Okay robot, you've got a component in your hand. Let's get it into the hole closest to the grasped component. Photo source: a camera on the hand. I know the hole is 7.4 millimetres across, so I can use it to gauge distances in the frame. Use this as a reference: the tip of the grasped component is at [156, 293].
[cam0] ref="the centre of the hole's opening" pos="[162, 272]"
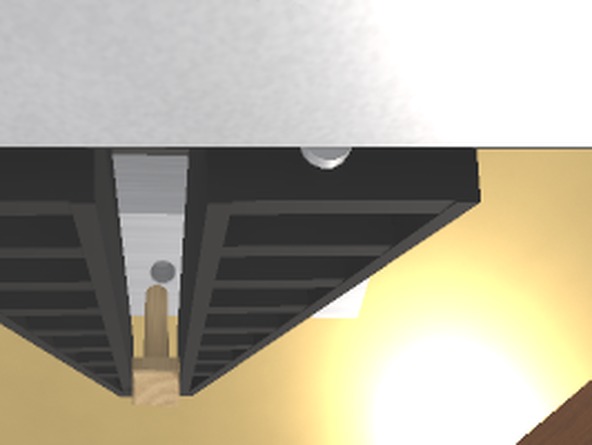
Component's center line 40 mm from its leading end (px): [155, 386]
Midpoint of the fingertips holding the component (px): [155, 366]
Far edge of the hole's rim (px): [162, 283]
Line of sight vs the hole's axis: 32°
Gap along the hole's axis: 13.4 mm

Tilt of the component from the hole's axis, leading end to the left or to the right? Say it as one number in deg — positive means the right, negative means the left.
1

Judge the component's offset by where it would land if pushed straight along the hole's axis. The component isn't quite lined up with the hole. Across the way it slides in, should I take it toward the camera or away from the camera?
away

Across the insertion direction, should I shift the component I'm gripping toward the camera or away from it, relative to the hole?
I should shift it away from the camera.
